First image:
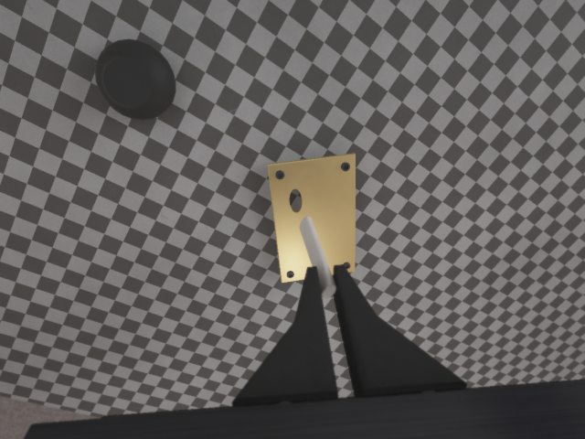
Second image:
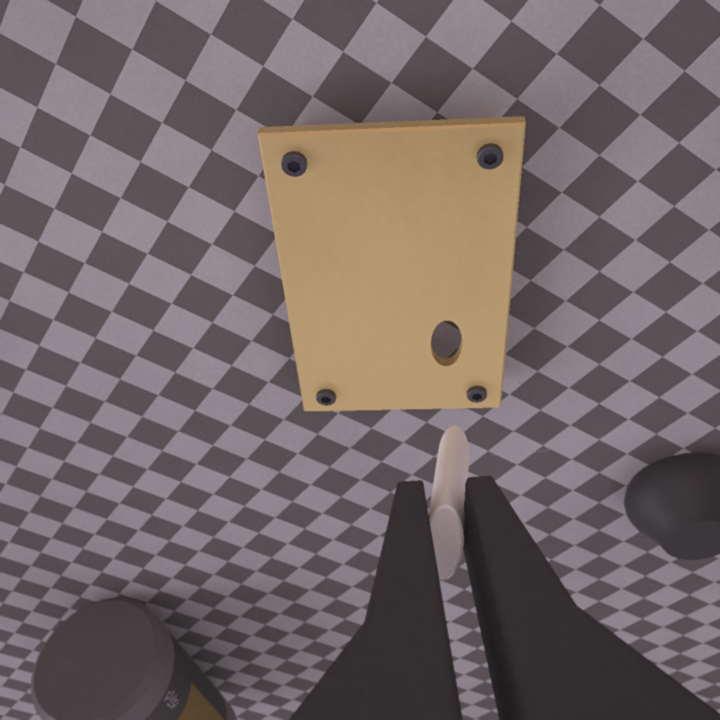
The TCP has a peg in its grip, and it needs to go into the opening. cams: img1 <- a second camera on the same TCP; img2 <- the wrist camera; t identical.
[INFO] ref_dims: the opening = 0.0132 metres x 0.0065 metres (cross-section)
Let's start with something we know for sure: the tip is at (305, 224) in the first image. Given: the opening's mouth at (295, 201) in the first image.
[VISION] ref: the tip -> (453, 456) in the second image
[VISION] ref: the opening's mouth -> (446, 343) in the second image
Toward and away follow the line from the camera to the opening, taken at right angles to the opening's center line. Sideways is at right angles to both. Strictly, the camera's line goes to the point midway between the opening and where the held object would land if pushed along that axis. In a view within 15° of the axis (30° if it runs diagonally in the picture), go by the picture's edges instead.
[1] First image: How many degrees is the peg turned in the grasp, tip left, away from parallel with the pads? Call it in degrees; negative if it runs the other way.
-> 11

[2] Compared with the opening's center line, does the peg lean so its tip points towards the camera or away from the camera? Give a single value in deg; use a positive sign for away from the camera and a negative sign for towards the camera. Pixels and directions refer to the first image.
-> -29

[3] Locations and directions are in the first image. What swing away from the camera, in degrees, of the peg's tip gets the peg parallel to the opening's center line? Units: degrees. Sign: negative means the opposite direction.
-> 29

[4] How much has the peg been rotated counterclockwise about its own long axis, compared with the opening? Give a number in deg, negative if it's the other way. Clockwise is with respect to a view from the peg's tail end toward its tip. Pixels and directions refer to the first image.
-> -2
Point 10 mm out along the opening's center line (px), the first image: (298, 208)
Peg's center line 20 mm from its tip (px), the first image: (319, 264)
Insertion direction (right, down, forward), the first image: [-0.14, -0.43, 0.89]
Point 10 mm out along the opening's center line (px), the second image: (448, 380)
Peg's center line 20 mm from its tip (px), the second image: (448, 506)
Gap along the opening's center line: 28.2 mm
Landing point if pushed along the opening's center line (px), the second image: (446, 346)
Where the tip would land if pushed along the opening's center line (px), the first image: (295, 199)

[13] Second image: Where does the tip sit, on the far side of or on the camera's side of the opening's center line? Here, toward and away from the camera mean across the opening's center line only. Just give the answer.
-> Far side

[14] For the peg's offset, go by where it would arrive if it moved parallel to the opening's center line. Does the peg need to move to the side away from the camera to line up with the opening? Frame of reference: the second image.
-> No
